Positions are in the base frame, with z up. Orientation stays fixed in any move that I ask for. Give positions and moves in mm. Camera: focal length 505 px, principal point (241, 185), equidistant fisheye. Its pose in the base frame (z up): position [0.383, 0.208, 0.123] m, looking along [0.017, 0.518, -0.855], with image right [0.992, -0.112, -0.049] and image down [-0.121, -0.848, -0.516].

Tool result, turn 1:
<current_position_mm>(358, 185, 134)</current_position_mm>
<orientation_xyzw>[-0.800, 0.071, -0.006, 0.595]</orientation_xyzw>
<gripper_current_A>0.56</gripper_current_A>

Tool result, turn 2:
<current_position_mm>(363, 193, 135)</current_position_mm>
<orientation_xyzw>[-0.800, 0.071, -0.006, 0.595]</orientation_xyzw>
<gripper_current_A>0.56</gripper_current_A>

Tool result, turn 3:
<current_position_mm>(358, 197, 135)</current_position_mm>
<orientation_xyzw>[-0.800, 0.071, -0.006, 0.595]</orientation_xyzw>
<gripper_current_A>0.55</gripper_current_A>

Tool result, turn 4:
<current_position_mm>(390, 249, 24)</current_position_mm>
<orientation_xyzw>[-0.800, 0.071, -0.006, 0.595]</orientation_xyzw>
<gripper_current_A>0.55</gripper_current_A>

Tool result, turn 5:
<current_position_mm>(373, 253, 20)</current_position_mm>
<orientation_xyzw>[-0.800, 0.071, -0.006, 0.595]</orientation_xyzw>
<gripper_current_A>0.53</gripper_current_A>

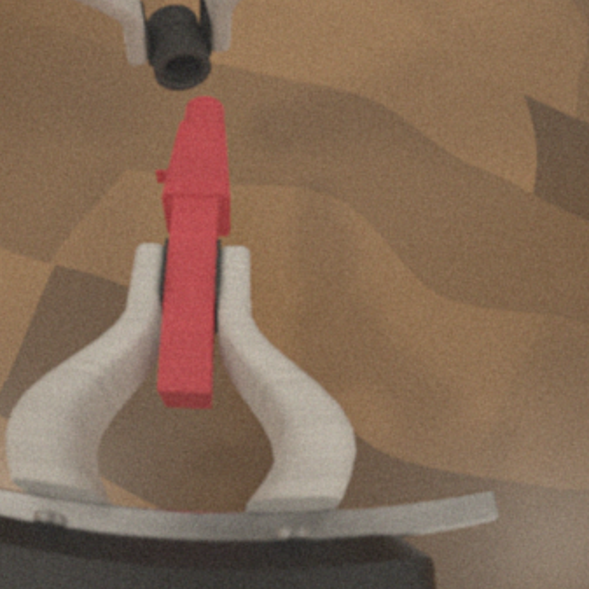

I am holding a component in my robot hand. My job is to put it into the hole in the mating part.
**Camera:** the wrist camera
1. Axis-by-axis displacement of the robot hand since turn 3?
(15, 56, -115)
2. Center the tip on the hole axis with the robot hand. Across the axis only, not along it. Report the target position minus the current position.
(-3, 0, -1)
